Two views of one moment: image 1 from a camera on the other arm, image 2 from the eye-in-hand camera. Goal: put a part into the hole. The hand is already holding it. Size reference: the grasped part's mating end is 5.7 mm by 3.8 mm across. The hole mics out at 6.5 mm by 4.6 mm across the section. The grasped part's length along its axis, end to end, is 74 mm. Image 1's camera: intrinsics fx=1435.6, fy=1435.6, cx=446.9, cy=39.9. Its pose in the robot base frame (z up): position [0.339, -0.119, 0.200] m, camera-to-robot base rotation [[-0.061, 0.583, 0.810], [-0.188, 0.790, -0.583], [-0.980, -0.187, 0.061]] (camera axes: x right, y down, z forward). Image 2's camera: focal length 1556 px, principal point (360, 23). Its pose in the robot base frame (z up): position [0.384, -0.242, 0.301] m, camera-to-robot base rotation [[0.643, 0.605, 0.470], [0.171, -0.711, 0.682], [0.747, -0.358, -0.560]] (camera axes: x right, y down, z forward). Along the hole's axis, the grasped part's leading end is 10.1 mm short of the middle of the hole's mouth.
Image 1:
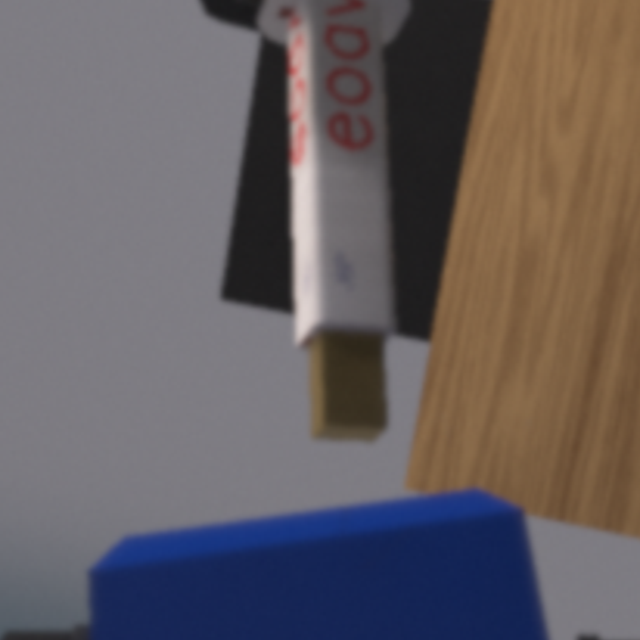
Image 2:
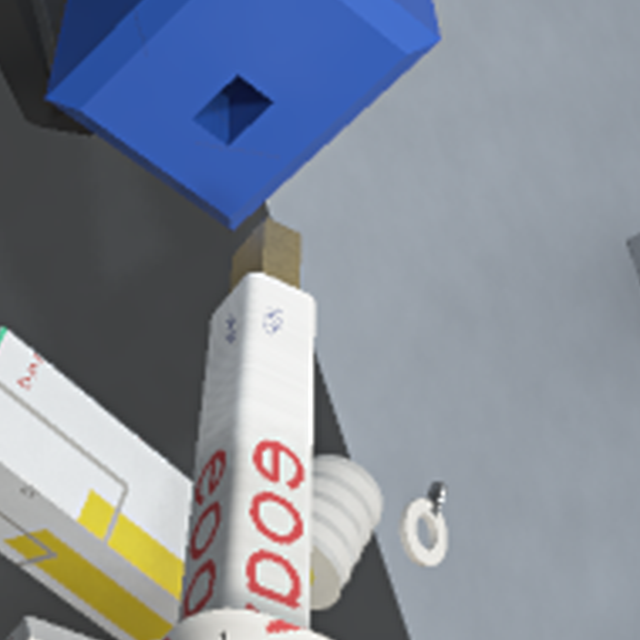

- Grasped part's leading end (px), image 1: (349, 434)
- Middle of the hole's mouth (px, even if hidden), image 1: (331, 541)
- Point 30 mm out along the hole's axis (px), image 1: (285, 185)
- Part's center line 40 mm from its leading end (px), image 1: (335, 37)
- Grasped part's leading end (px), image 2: (267, 243)
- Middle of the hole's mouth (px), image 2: (232, 110)
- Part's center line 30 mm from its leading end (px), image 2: (249, 521)
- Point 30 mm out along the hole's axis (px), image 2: (227, 321)
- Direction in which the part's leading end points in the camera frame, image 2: [-0.01, -0.57, 0.82]
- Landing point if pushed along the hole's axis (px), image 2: (266, 179)
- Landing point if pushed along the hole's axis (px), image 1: (367, 557)

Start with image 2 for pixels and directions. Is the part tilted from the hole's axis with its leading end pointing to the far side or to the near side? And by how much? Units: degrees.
Near side, 6°

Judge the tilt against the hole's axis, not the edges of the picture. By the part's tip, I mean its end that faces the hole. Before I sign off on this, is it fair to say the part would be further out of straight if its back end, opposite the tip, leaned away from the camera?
Yes

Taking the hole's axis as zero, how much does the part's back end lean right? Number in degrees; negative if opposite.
-3

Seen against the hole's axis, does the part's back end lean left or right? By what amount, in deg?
Left, 3°

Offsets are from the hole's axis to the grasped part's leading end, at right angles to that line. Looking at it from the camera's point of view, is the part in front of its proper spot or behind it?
behind

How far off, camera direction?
7.7 mm too far from the camera.

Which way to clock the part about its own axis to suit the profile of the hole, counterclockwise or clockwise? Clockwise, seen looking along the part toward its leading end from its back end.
Clockwise

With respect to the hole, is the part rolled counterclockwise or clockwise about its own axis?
Counterclockwise

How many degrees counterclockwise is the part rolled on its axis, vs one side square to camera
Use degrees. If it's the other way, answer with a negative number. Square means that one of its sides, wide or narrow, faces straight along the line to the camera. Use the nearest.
-28

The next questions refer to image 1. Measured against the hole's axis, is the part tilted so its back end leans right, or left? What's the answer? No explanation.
Right

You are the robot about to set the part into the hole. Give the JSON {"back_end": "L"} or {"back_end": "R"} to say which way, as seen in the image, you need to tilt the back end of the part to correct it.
{"back_end": "L"}
